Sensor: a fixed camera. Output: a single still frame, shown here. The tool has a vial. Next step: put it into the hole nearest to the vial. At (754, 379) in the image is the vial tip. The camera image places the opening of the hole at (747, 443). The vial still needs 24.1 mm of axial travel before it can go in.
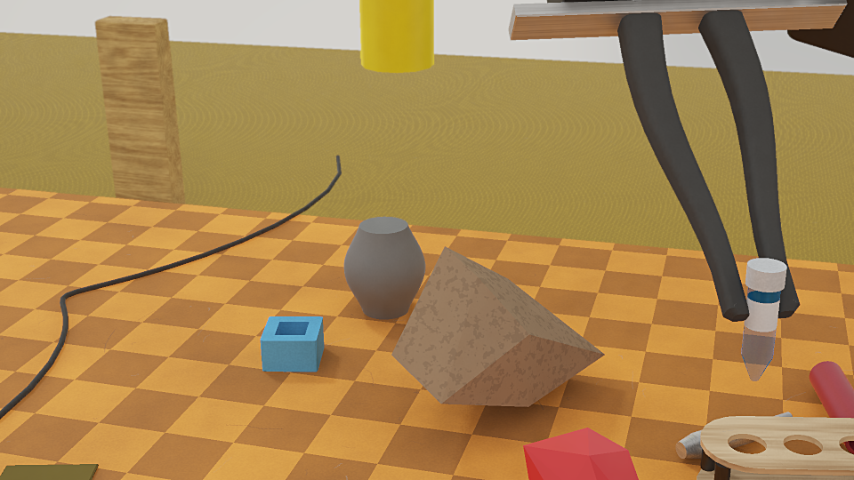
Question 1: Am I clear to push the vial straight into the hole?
Yes. It's lined up and straight, so slide it straight in.
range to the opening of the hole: 39.2 cm
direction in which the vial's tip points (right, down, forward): [0.01, 0.93, 0.37]
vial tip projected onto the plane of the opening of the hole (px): (747, 443)
